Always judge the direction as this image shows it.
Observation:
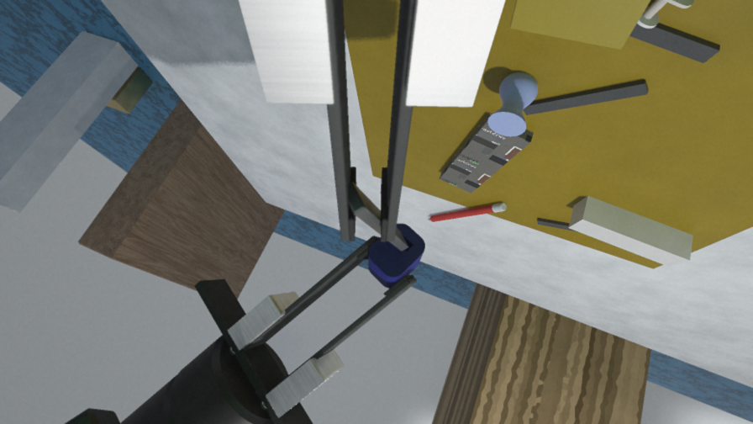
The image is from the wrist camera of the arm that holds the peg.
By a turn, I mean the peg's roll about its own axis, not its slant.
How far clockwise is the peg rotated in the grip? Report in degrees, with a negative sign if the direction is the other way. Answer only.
-27.6
